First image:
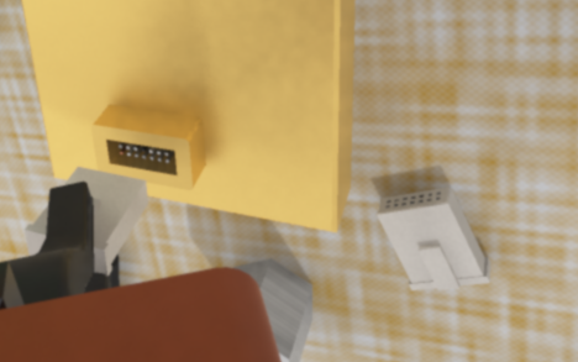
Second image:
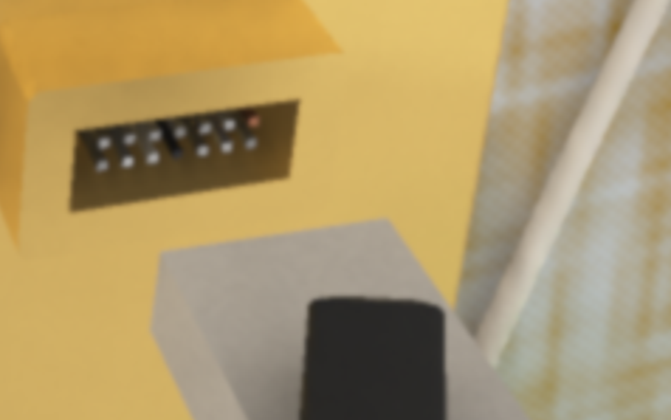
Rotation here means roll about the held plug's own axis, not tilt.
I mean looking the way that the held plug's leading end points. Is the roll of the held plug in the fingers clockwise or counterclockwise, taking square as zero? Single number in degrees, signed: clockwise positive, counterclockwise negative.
8.8
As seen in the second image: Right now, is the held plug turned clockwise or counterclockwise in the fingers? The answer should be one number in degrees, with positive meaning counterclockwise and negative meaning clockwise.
-8.8
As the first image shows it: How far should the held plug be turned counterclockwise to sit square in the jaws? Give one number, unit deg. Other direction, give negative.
8.8
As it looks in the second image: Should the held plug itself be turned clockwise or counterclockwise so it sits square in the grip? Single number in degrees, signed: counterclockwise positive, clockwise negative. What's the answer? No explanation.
8.8
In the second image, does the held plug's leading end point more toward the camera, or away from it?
away
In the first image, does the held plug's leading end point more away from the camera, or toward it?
away
